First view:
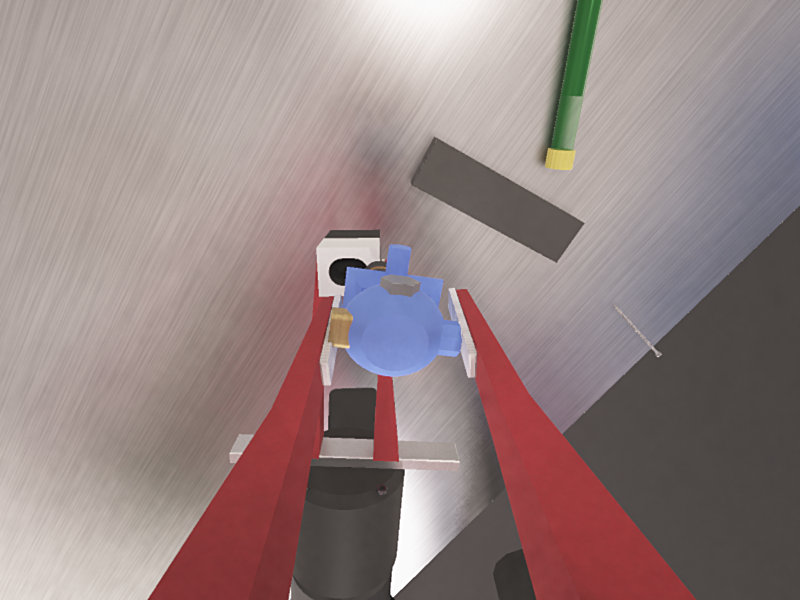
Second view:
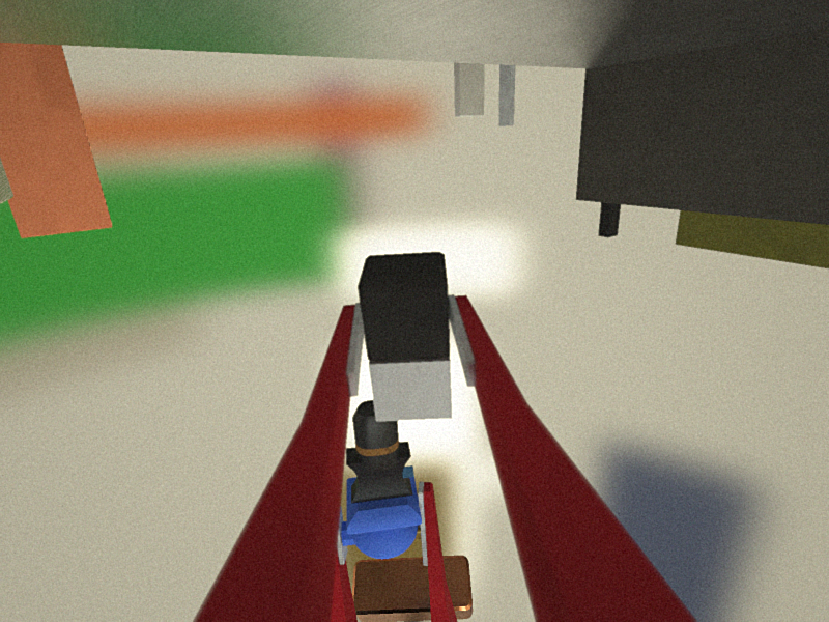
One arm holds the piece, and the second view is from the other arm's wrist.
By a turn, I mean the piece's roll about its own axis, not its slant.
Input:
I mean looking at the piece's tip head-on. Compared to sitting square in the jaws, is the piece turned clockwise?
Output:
No
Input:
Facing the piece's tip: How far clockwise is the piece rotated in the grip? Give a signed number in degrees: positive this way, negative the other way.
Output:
-11
